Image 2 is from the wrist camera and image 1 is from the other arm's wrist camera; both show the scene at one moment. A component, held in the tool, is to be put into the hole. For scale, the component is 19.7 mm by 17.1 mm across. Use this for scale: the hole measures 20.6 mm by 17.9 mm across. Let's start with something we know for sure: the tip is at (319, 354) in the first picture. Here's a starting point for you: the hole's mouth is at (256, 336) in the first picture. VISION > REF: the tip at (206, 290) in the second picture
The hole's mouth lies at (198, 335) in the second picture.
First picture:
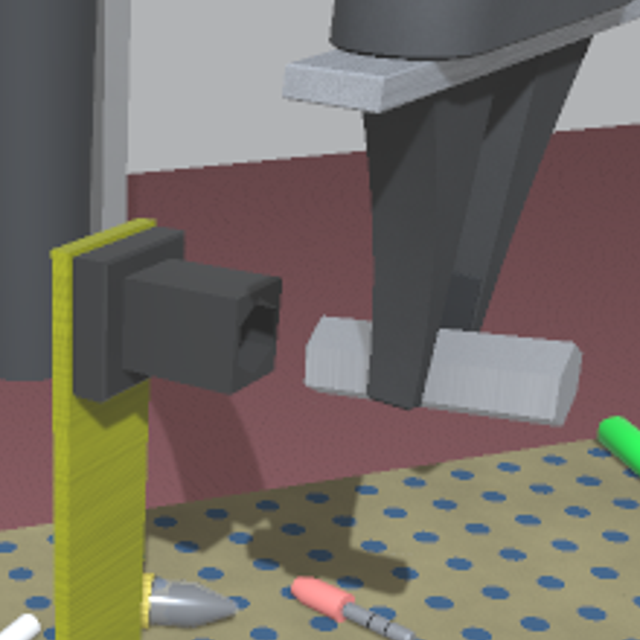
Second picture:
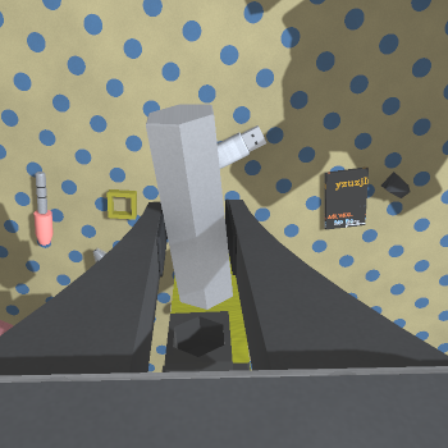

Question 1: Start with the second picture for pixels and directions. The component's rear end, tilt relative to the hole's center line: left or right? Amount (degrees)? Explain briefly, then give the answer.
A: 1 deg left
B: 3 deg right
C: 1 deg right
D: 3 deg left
Tip at (206, 290)
50 mm back along its center line: (184, 146)
If it were straight, that would be at (195, 142)
The difference has a component of 10.7 px left
At about 3.7 px/mm, that's 10.7 / 3.7 = 2.9 mm
Its rear end leans asin(2.9 / 50) = 3° that way, so its tip points right
Final answer: D
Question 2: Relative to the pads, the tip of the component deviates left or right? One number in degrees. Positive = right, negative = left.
6
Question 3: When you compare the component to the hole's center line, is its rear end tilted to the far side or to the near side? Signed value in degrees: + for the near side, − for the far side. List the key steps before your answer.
Tip at (206, 290)
50 mm back along its center line: (184, 146)
If it were straight, that would be at (195, 142)
The difference has a component of 3.0 px to the near side
At about 1.05 px/mm, that's 3.0 / 1.05 = 2.9 mm
Its rear end leans asin(2.9 / 50) = 3° that way, so its tip points to the far side
Final answer: 3
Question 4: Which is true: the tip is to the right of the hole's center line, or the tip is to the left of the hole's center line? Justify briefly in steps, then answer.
Tip at (206, 290), hole at (198, 335)
Gap along the axis ≈ 20.0 mm
Pushed straight in, it lands at (209, 335)
Its miss has a component of 10.7 px right
Scale that way ≈ 2.81 px/mm
Offset = 10.7 / 2.81 = 3.8 mm
Final answer: right
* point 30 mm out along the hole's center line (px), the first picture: (363, 358)
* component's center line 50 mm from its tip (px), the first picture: (526, 380)
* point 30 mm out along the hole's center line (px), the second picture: (192, 265)
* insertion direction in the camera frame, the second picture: [0.08, 0.88, 0.47]
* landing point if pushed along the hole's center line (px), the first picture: (249, 339)
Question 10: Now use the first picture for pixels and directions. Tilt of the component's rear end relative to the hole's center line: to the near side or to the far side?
far side
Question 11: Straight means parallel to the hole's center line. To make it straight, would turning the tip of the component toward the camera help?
No
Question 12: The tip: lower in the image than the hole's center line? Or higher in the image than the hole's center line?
lower
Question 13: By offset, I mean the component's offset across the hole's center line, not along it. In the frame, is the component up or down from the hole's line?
It's down from the line in the frame.
